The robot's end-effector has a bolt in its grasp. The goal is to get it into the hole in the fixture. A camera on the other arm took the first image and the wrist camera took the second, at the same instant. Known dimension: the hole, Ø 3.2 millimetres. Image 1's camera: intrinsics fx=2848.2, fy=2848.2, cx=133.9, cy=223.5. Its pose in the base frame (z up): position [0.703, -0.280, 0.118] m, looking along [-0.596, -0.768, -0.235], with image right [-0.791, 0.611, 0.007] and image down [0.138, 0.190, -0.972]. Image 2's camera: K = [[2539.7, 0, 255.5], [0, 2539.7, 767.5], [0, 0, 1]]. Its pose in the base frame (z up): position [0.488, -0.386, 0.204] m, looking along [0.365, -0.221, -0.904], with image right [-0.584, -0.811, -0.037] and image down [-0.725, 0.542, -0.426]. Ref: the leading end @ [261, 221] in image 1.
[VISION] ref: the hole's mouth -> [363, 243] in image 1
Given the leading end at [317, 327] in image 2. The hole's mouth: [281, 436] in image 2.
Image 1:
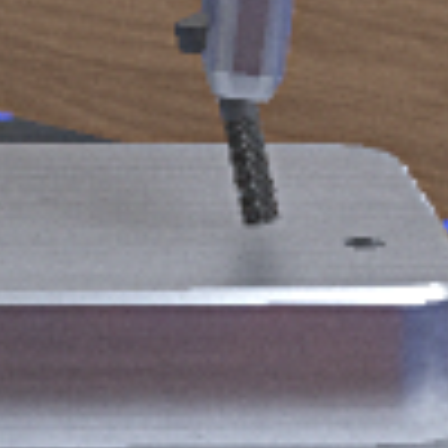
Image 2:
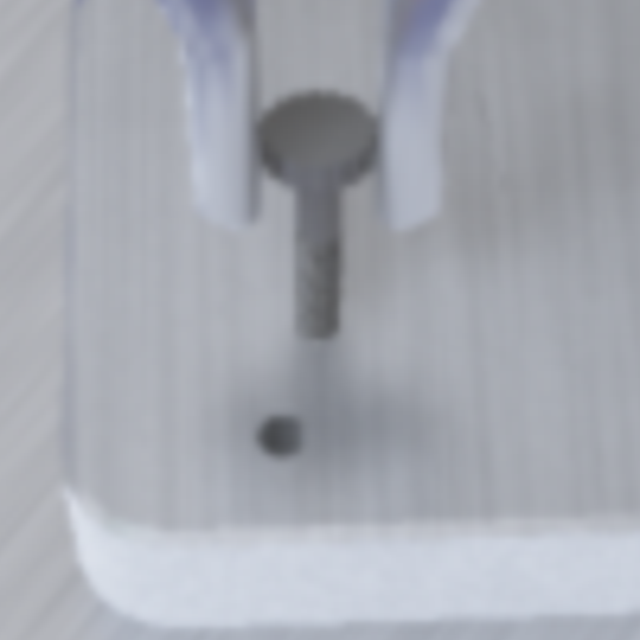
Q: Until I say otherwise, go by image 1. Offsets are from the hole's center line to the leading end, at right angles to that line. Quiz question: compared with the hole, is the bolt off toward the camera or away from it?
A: Away from it
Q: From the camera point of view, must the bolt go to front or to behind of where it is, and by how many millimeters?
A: To front, 1.6 mm
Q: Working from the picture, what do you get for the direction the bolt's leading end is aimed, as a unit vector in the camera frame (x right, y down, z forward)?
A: [0.20, 0.96, 0.22]
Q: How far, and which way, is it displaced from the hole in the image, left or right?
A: 7.8 mm left
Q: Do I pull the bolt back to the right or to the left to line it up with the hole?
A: right
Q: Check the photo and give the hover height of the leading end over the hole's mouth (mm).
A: 1.1
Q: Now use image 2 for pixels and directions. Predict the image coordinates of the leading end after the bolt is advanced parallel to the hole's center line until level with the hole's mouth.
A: [317, 337]
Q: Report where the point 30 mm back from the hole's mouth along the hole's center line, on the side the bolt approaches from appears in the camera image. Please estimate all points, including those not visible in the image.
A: [265, 130]
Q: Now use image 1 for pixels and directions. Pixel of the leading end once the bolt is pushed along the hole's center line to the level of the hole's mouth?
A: [261, 235]
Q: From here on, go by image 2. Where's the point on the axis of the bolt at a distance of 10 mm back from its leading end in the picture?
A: [318, 207]
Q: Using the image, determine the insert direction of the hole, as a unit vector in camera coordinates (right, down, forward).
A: [0.04, 0.43, 0.90]
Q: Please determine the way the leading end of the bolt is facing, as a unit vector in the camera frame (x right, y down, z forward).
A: [0.02, 0.60, 0.80]
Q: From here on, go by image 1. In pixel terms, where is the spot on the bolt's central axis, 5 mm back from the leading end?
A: [249, 158]
